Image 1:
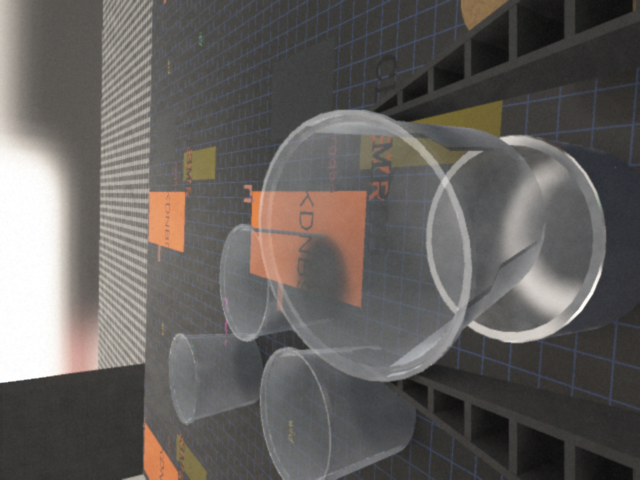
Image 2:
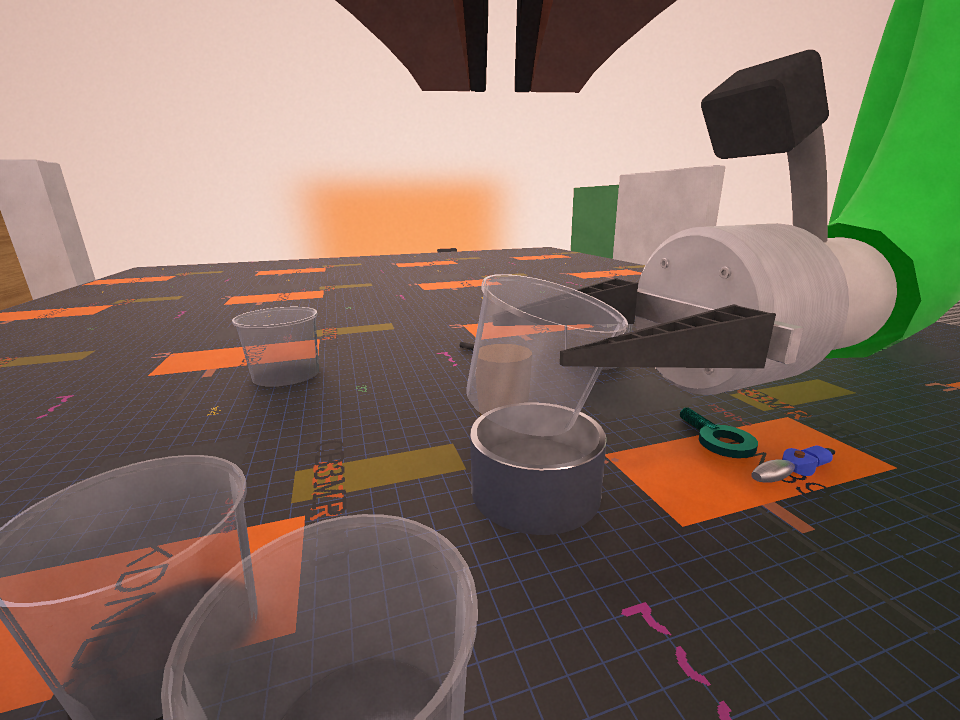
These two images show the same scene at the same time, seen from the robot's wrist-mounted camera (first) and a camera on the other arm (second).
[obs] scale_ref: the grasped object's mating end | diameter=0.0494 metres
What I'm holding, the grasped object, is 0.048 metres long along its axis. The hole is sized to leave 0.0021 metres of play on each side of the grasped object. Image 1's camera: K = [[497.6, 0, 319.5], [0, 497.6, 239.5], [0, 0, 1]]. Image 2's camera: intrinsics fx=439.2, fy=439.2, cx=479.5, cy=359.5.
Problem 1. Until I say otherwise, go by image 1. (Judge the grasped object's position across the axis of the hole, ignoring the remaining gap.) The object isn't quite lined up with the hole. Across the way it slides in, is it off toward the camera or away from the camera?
away
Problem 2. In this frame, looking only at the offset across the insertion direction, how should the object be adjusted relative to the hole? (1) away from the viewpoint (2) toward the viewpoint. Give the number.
2
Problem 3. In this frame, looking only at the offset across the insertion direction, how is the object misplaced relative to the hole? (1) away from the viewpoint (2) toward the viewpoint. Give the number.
1
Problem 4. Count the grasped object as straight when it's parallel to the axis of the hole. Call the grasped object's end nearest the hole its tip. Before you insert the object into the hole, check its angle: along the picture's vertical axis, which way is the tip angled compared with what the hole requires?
Up
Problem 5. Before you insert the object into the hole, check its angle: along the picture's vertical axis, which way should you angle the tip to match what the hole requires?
Down
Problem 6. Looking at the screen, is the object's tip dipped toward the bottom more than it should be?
No
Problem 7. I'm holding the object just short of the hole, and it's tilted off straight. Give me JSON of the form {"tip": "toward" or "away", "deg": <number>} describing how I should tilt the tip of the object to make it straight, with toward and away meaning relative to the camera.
{"tip": "toward", "deg": 12}
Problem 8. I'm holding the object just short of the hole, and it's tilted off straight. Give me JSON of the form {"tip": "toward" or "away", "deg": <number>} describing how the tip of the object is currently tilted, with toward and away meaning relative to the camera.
{"tip": "away", "deg": 12}
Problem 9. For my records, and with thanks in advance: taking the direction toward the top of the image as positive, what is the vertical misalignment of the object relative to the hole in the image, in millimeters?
+6.1 mm
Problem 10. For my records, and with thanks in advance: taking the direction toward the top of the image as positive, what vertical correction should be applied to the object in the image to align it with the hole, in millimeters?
-6.1 mm
